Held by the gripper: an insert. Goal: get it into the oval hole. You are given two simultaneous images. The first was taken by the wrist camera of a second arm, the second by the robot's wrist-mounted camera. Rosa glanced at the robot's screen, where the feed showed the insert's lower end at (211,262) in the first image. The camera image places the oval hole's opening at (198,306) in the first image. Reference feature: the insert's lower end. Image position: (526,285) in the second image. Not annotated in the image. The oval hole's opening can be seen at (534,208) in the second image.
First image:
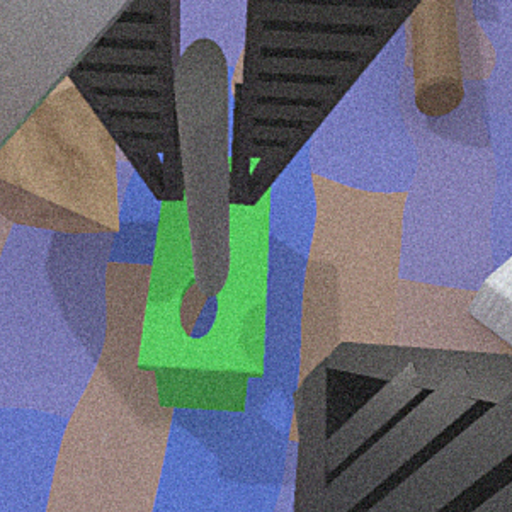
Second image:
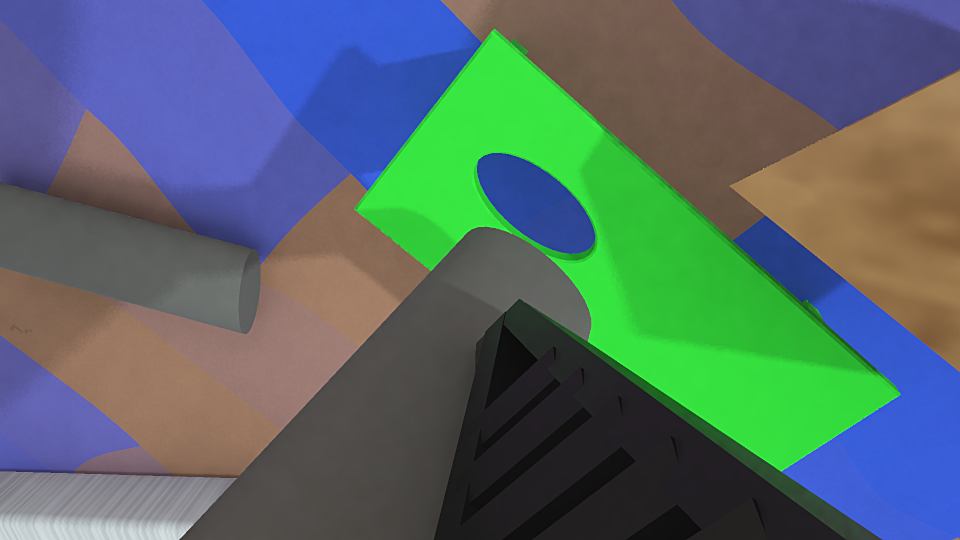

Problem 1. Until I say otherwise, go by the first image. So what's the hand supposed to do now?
Tilt the insert's back end 2° right and 7° away from the camera, pivoting on its tip. Shift the insert 3.4 mm left and 3.1 mm towards the camera. Then push it straight in.
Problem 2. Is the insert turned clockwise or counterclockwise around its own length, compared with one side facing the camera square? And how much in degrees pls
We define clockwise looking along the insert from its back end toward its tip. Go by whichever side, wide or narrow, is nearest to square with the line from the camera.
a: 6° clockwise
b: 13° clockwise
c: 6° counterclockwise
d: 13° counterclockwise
a
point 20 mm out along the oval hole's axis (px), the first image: (197,256)
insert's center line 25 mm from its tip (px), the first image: (208,197)
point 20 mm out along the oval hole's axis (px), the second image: (515,273)
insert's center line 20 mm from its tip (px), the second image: (486,362)
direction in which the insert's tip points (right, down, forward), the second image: [0.25, -0.33, 0.91]
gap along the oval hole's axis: 13.7 mm
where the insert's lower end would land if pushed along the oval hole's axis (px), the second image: (538,240)
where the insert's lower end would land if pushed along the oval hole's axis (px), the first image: (211,296)
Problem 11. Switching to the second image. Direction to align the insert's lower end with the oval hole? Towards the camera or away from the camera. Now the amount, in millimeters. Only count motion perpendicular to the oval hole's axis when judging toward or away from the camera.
4.3 mm towards
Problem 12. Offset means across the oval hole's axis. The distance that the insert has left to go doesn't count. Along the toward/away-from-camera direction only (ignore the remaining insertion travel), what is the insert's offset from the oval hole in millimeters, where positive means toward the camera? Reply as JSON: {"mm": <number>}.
{"mm": -4.3}
